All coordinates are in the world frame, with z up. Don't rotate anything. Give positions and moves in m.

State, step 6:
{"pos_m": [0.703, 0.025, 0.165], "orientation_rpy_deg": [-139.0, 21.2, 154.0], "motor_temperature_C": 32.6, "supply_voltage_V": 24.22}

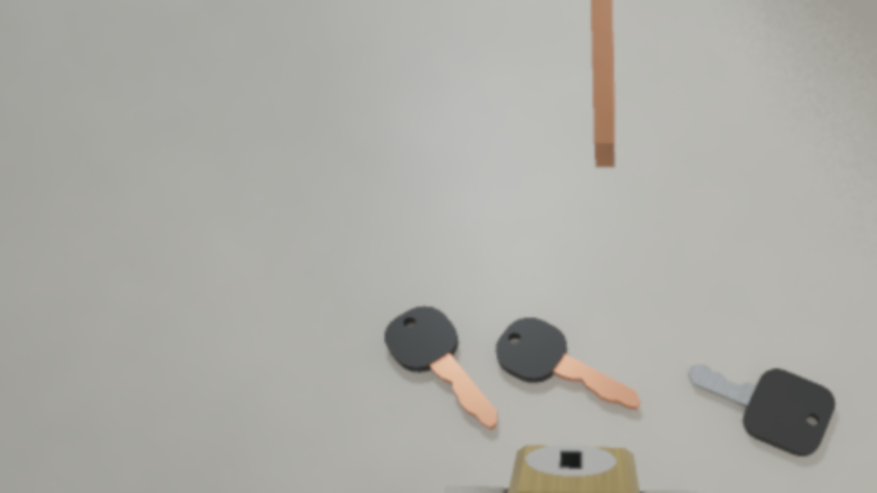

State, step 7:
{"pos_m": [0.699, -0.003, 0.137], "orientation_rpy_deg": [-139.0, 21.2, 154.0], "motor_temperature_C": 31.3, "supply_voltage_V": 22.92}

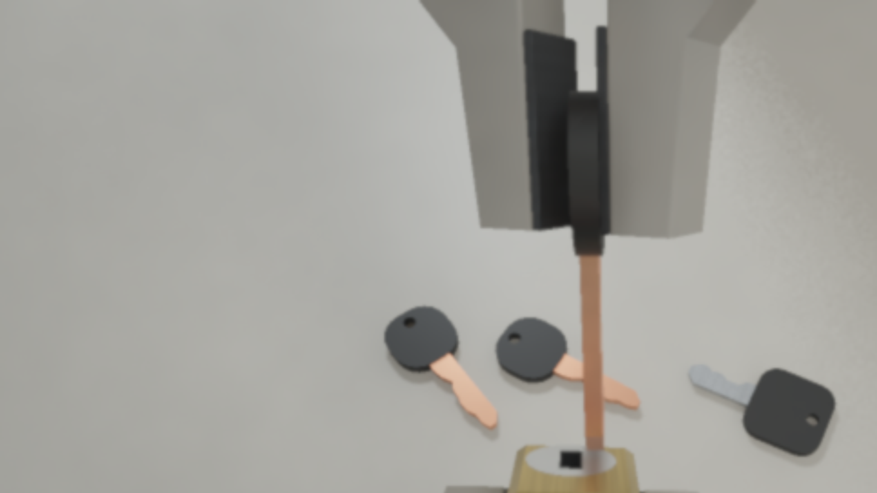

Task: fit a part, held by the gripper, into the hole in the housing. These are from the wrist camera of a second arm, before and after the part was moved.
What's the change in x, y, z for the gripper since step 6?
[-0.004, -0.028, -0.028]
